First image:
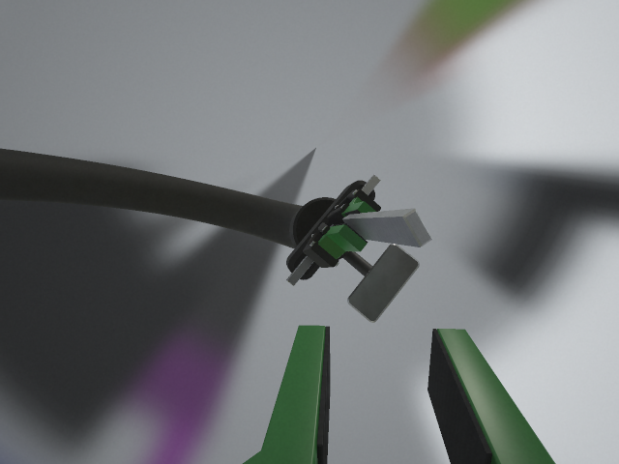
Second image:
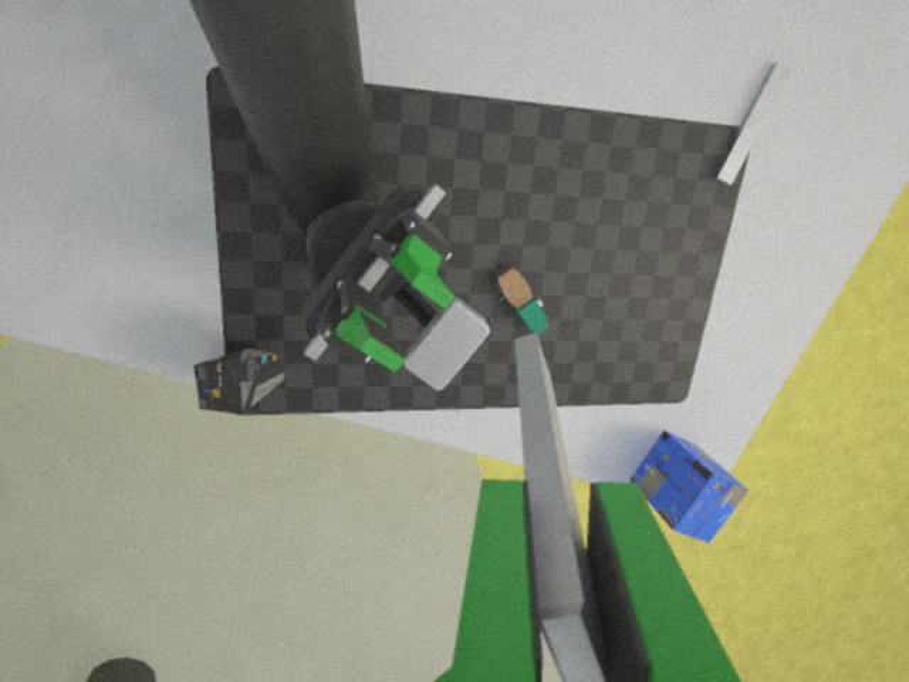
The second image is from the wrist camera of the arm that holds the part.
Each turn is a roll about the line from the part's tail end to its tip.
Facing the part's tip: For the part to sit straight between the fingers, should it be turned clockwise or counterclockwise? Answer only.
counterclockwise
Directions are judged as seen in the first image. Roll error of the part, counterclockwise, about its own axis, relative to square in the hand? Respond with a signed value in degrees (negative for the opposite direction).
-18.1
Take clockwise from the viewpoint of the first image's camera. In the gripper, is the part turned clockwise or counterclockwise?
clockwise
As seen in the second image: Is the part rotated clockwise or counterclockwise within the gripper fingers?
counterclockwise
